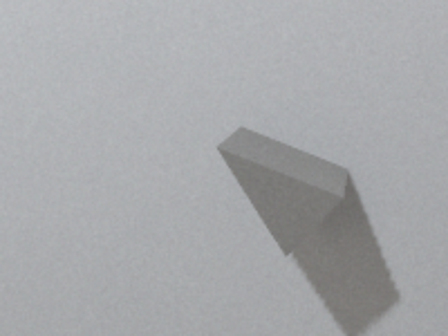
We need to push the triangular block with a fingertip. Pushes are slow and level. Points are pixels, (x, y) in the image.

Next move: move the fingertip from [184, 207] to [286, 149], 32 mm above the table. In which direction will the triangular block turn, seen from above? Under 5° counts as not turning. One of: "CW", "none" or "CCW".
CW
